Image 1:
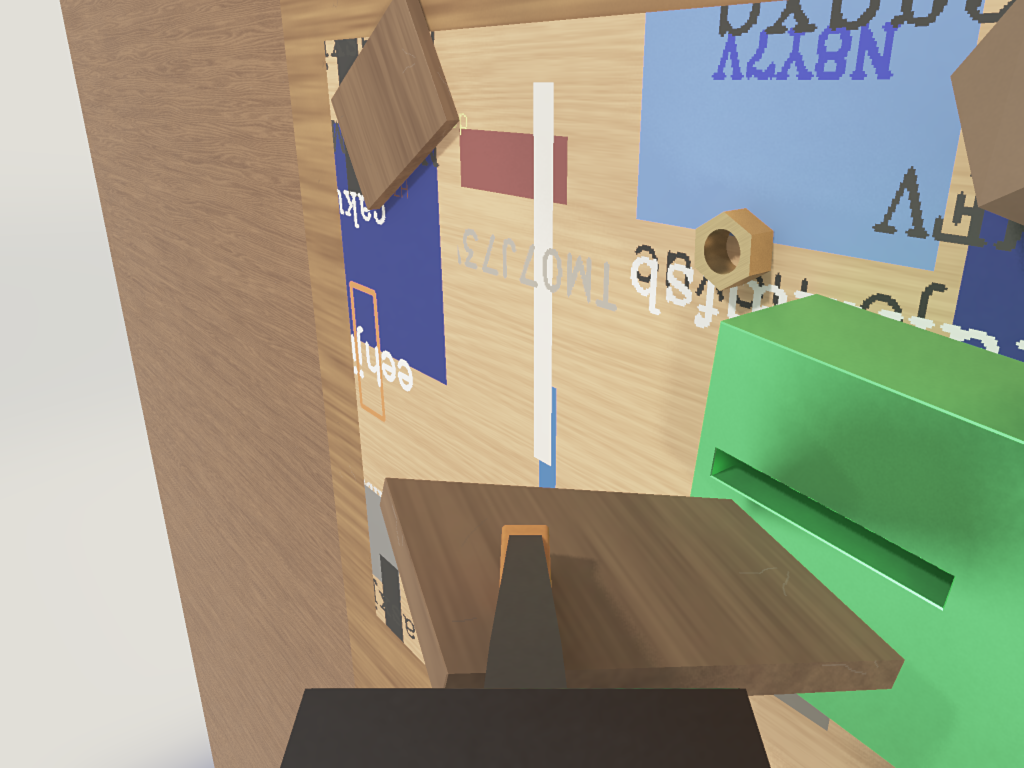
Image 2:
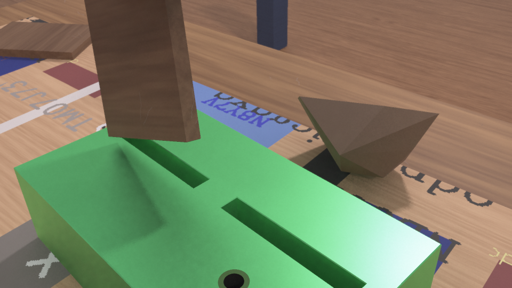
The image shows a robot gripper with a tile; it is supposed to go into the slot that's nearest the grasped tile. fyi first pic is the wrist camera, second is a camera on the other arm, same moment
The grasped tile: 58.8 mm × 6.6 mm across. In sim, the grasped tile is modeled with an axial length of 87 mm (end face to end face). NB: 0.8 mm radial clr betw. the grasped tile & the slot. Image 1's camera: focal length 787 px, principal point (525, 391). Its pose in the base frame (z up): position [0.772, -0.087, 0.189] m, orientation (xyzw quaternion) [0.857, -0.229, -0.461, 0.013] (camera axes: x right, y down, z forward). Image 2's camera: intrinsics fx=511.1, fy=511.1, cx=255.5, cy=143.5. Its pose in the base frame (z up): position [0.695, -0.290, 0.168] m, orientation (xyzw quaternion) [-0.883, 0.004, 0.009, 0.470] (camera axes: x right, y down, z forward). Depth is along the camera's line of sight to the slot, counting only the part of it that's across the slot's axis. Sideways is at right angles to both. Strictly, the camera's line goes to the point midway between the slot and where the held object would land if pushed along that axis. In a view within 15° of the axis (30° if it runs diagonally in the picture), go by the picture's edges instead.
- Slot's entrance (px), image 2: (157, 153)
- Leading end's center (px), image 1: (800, 580)
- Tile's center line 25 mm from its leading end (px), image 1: (703, 578)
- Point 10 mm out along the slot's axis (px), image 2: (154, 134)
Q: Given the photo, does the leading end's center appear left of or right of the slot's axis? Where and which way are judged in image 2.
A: Left
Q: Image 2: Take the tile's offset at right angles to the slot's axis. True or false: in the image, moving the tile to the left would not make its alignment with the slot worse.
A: False
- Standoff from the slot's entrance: 14 mm
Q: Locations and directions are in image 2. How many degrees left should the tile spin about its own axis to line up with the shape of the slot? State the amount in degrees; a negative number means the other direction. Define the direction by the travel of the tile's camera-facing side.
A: 1.5
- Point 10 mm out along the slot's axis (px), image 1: (791, 534)
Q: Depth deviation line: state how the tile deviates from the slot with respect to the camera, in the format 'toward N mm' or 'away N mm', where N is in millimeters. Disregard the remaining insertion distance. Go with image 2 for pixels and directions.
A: toward 9 mm
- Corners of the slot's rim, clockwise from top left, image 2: (113, 131), (128, 124), (209, 178), (193, 187)
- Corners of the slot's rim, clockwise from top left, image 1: (716, 448), (954, 576), (942, 608), (710, 475)
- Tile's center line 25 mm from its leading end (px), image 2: (140, 76)
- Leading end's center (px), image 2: (150, 137)
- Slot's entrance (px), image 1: (817, 520)
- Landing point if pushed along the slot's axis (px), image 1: (837, 557)
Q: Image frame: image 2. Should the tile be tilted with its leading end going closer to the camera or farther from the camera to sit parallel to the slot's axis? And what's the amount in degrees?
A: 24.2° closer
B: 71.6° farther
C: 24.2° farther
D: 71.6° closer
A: C
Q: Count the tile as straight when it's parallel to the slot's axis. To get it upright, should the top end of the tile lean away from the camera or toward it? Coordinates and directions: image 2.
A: toward
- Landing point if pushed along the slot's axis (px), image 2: (155, 165)
